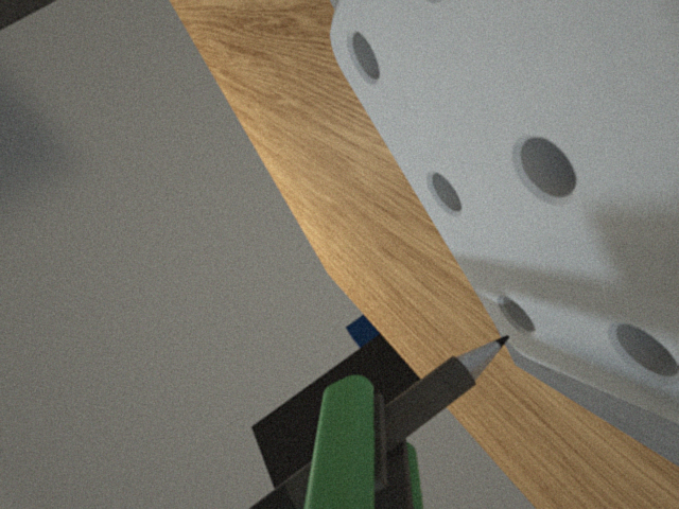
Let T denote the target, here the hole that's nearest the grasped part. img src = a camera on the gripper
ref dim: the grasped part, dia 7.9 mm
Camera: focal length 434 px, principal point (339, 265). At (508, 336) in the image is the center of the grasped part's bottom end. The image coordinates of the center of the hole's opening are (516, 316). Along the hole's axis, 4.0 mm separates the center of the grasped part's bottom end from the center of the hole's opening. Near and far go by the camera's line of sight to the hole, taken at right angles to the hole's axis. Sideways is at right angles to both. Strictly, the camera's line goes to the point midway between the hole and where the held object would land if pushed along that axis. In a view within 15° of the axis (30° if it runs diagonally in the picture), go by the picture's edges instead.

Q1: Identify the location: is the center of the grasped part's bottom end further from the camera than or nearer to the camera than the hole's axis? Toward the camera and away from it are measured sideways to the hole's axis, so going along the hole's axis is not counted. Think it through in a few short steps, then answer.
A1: Leading end at (508, 336), hole at (516, 316)
Gap along the axis ≈ 4.0 mm
Pushed straight in, it lands at (521, 326)
Its miss has a component of 2.3 px further from the camera
Scale that way ≈ 1.63 px/mm
Offset = 2.3 / 1.63 = 1.4 mm
So: Further
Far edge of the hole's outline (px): (510, 321)
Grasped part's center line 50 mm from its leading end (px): (327, 473)
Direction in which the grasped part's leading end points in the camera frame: [0.82, -0.56, 0.13]
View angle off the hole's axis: 69 degrees
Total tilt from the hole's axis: 0 degrees
